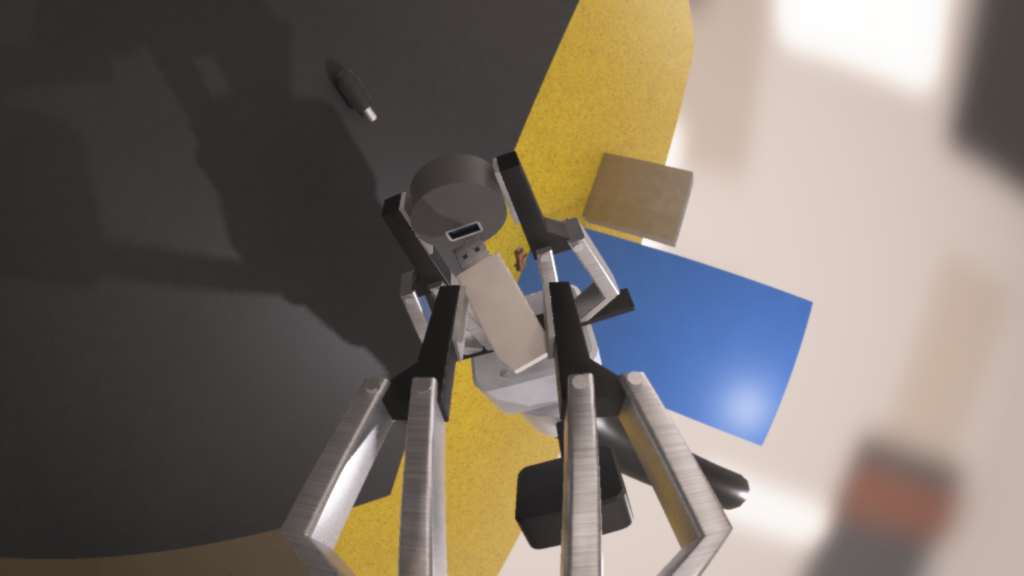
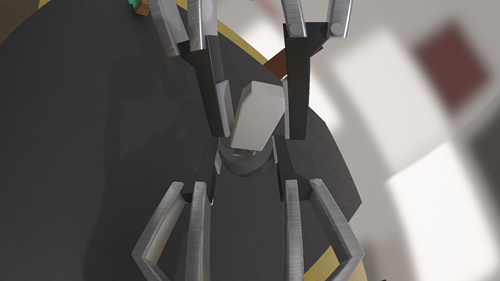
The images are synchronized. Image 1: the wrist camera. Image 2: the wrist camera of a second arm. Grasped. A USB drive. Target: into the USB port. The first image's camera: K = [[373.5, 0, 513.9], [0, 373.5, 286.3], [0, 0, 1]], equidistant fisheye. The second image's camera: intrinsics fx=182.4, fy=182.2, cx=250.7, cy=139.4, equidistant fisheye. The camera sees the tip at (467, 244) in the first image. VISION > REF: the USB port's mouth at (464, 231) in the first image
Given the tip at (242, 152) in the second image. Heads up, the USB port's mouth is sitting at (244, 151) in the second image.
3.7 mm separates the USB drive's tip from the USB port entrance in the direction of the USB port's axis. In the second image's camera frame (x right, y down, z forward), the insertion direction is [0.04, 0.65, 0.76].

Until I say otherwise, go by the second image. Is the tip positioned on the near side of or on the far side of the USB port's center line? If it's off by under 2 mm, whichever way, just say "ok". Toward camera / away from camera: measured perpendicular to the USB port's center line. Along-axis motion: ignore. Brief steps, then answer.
The second image: tip at (242, 152), USB port at (244, 151)
The first image: tip at (467, 244), USB port at (464, 231)
Let g be the gap along the axis, d the offset away from the second image's camera, and s the offset to the right in the second image
s ≈ -1.1 mm
In the second image it looks -0.5 mm out along the axis: 0.61 g + 0.79 d + 0.01 s = -0.5
In the first image it looks 5.2 mm out along the axis: 0.77 g - 0.59 d - 0.25 s = 5.2
Solving: g = 3.7 mm, d = -3.5 mm
Answer: Near side

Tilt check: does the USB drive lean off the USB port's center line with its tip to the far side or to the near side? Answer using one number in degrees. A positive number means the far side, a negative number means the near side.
11

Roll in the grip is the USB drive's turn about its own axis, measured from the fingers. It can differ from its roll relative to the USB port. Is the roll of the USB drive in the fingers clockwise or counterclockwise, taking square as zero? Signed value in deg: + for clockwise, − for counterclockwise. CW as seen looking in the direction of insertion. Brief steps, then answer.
Across its tip, its midline runs from (232, 151) to (252, 153)
Square in the fingers, that would run from (233, 149) to (251, 154)
So it's rolled about 11° counterclockwise
Answer: -11

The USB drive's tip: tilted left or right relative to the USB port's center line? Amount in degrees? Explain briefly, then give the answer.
Tip at (242, 152)
50 mm back along its center line: (265, 94)
If it were straight, that would be at (234, 80)
The difference has a component of 29.1 px right
At about 2.45 px/mm, that's 29.1 / 2.45 = 11.9 mm
Its rear end leans asin(11.9 / 50) = 14° that way, so its tip points left
Answer: Left, 14 degrees
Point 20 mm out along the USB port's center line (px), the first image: (470, 273)
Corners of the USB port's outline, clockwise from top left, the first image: (447, 233), (476, 222), (481, 229), (452, 239)
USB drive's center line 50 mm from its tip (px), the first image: (527, 355)
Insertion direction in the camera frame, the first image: [-0.19, -0.84, 0.50]
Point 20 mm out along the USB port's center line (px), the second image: (241, 129)
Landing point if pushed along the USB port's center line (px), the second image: (242, 155)
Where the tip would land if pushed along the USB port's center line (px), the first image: (466, 237)
